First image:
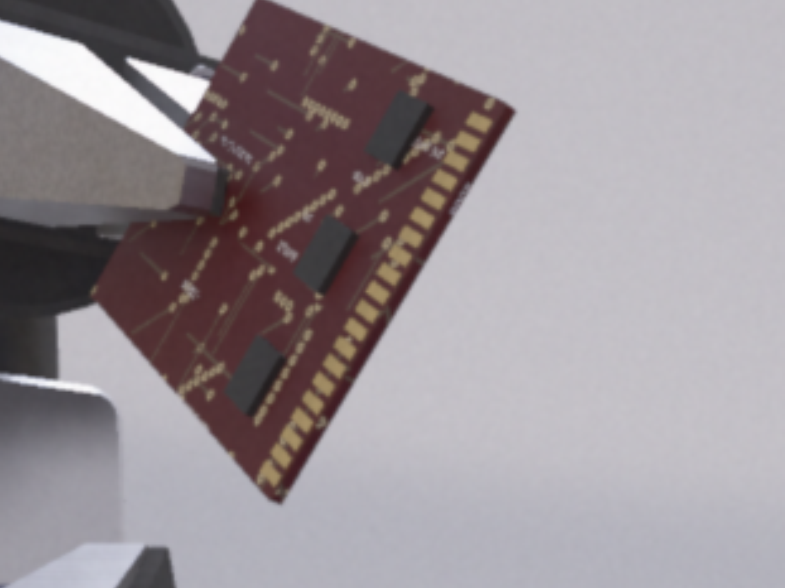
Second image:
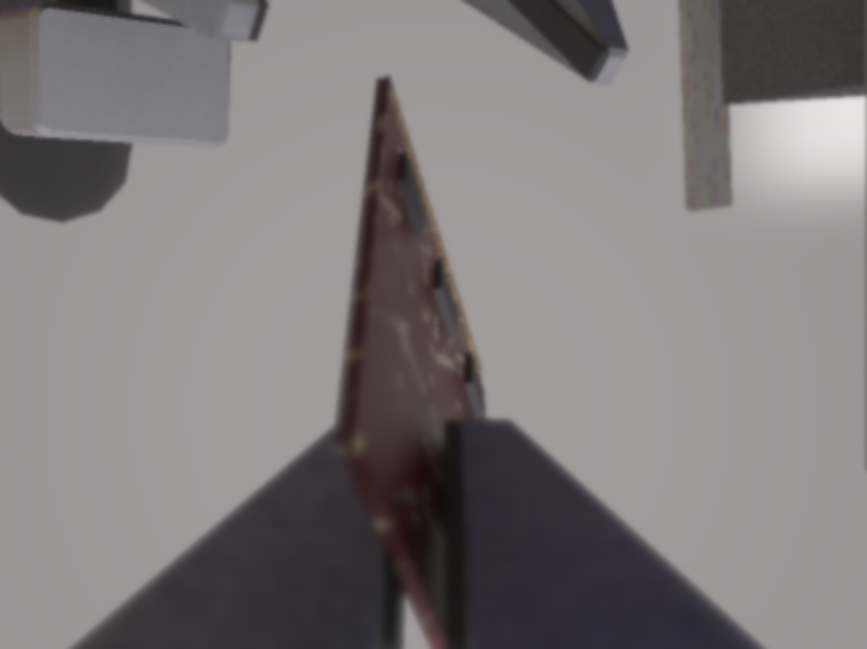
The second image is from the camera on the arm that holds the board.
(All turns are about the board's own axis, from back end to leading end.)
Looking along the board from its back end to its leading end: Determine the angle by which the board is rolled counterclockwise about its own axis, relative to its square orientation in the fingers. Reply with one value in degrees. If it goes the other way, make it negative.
16

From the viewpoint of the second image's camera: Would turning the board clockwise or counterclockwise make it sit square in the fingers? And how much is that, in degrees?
16 degrees clockwise

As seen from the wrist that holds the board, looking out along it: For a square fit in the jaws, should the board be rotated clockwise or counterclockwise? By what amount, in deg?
16 degrees clockwise

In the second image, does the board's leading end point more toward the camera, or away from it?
Away

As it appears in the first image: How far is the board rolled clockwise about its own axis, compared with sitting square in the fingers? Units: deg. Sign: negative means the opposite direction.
16

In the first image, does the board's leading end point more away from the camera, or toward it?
Toward
